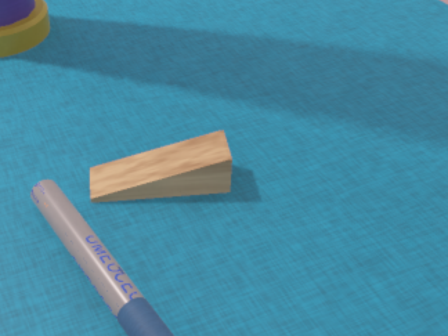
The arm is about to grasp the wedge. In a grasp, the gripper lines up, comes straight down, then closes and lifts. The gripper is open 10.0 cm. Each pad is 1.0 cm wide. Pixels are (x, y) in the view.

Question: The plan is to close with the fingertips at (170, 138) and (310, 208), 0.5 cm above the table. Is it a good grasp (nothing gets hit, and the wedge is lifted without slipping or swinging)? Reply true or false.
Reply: false
